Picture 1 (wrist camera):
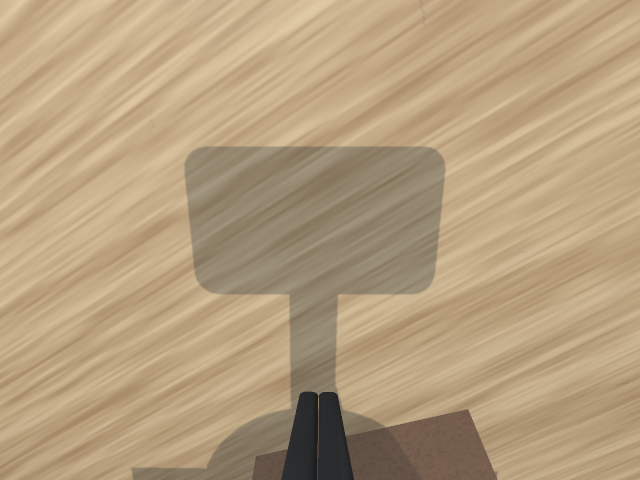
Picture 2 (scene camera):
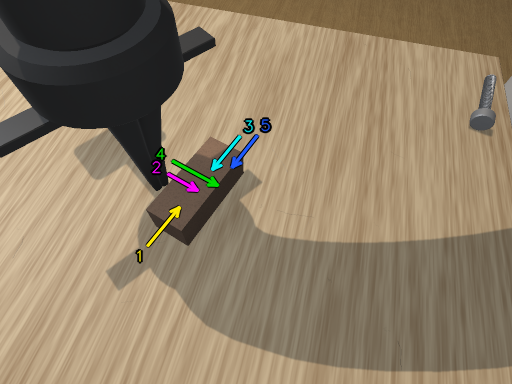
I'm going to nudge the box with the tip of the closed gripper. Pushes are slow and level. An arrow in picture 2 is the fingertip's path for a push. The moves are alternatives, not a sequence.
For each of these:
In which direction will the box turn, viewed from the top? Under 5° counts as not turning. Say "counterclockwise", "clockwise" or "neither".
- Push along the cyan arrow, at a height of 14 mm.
neither
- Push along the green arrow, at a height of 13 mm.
clockwise
